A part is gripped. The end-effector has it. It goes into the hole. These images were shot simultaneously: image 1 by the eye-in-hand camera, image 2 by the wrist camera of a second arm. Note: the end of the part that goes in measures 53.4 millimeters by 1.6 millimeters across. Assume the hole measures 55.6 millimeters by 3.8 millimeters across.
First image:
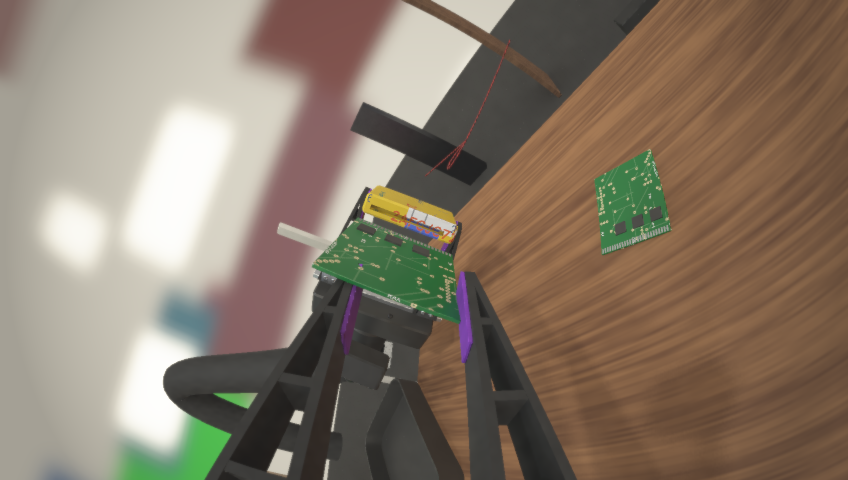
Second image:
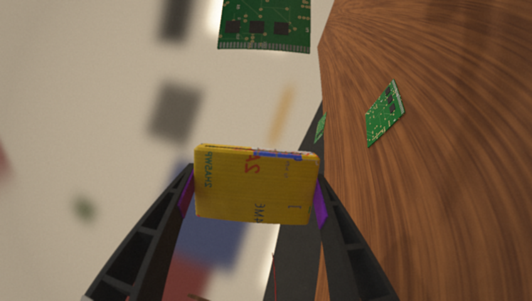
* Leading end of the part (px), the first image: (404, 237)
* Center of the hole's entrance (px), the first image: (407, 220)
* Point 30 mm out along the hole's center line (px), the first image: (404, 232)
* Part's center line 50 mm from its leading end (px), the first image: (391, 277)
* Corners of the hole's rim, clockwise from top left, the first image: (371, 204), (444, 231), (442, 236), (369, 209)
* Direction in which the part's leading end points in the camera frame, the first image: [0.04, -0.31, 0.95]
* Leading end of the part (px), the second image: (263, 49)
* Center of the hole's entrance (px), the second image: (254, 149)
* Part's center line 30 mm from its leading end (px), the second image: (266, 5)
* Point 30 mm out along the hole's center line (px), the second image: (259, 94)
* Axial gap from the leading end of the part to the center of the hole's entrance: 5.70 cm
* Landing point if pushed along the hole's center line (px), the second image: (254, 147)
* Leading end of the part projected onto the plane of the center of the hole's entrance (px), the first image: (409, 212)

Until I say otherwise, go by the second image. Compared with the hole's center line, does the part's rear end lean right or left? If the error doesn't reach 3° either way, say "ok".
ok

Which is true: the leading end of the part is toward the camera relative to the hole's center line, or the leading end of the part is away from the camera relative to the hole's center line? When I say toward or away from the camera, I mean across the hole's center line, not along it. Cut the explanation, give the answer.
Away

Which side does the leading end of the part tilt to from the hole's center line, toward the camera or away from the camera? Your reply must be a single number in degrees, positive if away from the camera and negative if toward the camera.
0

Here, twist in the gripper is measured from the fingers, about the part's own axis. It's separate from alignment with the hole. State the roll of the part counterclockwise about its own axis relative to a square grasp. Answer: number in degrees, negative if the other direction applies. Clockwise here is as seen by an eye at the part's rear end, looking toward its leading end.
-17

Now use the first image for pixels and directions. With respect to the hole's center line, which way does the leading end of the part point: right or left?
Right

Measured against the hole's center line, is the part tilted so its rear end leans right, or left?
Left
